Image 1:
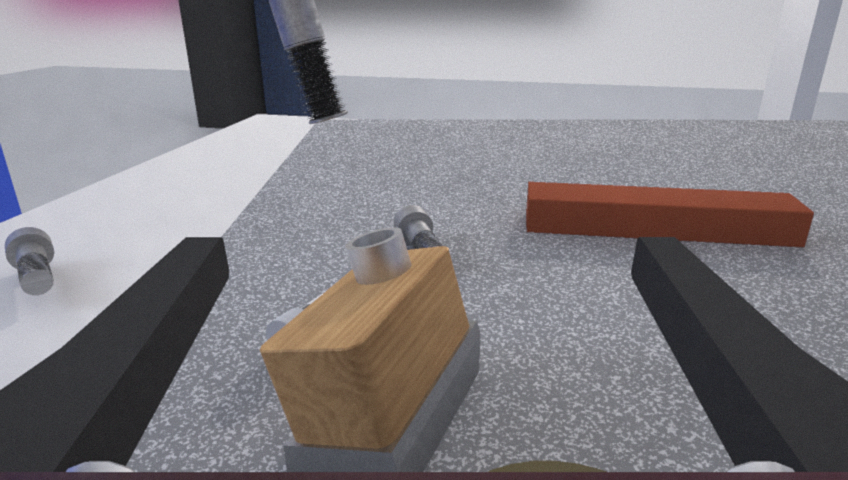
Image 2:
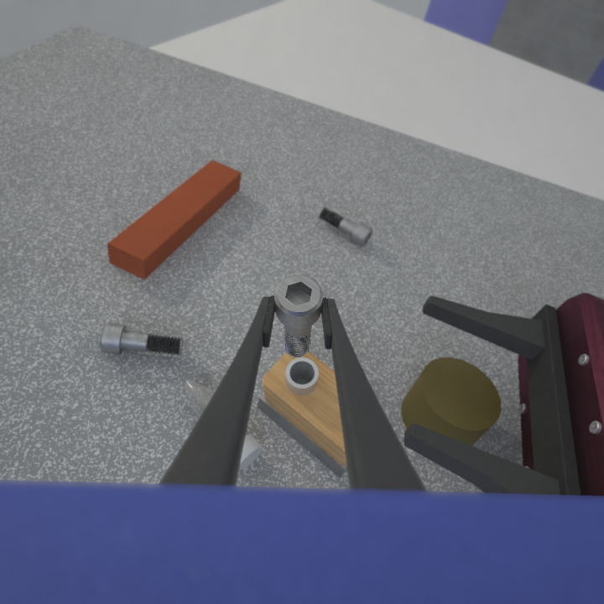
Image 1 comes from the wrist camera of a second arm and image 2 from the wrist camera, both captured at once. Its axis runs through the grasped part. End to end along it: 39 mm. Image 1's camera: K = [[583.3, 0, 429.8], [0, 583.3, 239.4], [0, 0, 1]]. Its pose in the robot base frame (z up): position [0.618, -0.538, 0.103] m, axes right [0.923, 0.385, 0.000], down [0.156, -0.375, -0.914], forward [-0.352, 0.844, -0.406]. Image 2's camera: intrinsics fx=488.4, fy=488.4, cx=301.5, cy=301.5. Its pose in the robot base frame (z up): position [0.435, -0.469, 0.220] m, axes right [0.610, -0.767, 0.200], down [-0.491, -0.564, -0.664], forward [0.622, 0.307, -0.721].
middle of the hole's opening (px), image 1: (373, 238)
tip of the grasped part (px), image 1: (328, 118)
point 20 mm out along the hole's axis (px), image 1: (349, 161)
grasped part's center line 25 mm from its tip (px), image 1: (294, 9)
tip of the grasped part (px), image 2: (297, 346)
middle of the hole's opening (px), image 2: (302, 372)
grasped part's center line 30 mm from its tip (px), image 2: (298, 308)
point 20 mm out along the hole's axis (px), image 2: (303, 354)
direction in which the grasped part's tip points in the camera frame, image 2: [-0.02, 0.50, 0.87]
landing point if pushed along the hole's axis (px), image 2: (296, 375)
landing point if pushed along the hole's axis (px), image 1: (366, 237)

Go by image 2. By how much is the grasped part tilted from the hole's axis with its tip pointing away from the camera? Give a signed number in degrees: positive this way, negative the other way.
0

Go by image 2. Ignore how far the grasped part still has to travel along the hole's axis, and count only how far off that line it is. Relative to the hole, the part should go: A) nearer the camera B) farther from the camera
B

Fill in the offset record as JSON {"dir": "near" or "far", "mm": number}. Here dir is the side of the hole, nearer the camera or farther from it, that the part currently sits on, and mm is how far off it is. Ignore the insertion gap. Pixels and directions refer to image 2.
{"dir": "near", "mm": 1.5}

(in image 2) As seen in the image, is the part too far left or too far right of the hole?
Too far left
